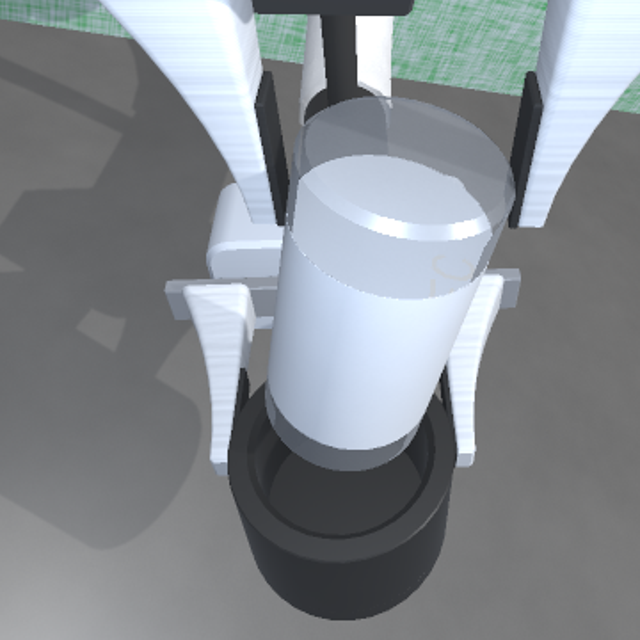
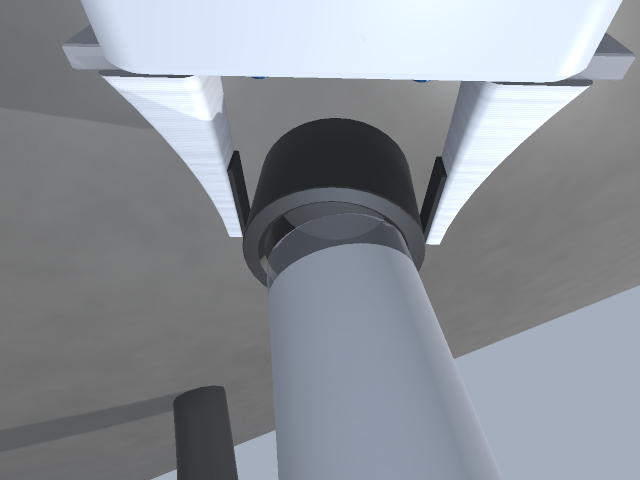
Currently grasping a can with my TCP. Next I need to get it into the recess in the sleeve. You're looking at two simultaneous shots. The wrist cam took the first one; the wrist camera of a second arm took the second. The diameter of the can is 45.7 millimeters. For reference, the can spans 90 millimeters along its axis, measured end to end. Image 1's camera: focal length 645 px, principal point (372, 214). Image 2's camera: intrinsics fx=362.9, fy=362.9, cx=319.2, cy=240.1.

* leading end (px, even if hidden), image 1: (343, 399)
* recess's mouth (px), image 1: (341, 442)
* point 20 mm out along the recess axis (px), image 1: (337, 403)
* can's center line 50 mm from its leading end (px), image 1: (373, 285)
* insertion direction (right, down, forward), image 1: [0.02, 0.76, 0.65]
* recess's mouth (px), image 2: (332, 258)
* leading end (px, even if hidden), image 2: (336, 260)
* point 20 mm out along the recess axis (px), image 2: (331, 305)
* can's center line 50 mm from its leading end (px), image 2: (372, 421)
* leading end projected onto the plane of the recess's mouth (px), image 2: (336, 242)
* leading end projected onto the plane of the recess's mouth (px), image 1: (345, 415)
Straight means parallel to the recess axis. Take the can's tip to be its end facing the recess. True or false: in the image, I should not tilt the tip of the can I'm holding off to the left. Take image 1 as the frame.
True
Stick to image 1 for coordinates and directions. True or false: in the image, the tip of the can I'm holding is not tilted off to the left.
False
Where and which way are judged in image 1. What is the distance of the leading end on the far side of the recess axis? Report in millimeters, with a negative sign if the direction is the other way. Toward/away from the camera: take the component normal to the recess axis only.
8.8
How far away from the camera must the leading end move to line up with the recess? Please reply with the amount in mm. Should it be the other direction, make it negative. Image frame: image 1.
-8.8
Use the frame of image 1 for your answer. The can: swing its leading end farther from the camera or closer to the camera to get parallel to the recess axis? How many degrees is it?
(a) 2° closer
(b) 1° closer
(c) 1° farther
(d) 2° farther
a
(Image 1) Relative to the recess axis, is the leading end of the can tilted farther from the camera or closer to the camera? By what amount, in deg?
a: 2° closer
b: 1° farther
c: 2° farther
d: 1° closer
c
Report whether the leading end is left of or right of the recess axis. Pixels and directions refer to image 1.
right
